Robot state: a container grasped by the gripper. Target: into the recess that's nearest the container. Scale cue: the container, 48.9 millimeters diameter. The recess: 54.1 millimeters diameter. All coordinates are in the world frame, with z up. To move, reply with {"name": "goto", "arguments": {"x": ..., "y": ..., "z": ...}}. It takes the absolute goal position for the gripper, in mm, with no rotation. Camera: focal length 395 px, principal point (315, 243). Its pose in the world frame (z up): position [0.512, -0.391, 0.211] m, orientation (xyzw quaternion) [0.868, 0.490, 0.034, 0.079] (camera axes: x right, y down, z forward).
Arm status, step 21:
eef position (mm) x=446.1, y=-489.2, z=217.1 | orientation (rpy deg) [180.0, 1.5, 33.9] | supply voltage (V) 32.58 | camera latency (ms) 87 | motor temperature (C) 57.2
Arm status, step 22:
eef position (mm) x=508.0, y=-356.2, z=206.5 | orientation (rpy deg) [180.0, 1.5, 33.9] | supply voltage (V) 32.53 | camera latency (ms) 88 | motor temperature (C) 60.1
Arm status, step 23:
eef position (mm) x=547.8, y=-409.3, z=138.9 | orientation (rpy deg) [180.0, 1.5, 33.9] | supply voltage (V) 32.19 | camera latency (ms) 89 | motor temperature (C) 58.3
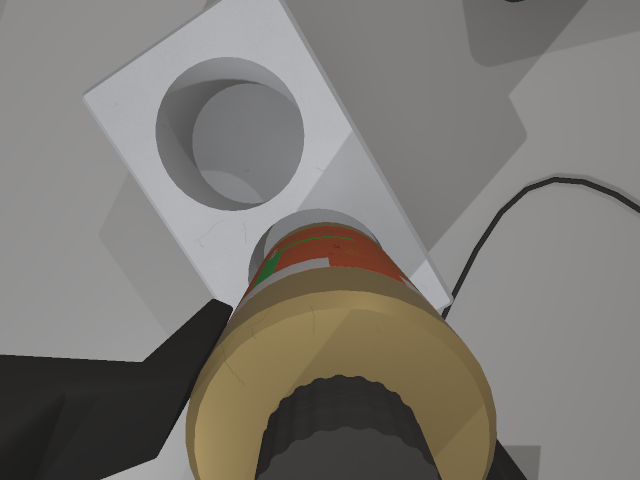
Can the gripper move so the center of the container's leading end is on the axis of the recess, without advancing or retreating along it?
{"name": "goto", "arguments": {"x": 545.5, "y": -411.3, "z": 138.9}}
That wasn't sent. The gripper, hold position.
{"name": "goto", "arguments": {"x": 547.8, "y": -409.3, "z": 138.9}}
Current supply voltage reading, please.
32.19 V
